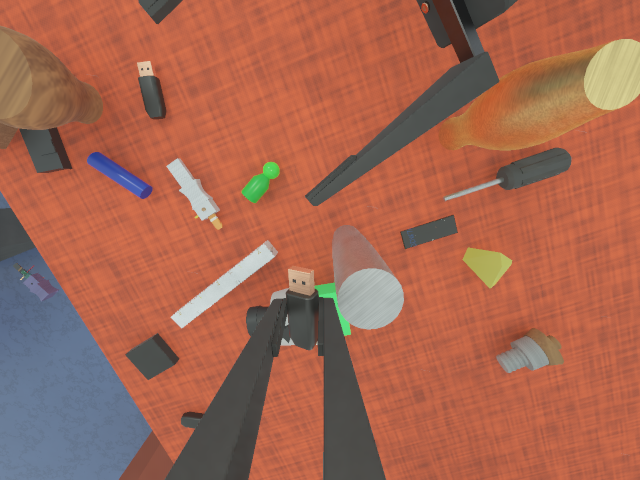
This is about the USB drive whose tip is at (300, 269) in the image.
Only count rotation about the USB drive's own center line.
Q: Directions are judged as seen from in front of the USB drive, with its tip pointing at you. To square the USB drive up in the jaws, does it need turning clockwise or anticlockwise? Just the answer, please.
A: anticlockwise
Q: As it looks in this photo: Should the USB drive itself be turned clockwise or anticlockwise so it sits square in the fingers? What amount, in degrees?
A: 26 degrees anticlockwise
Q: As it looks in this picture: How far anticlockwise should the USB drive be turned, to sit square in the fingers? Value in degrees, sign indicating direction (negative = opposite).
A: 26
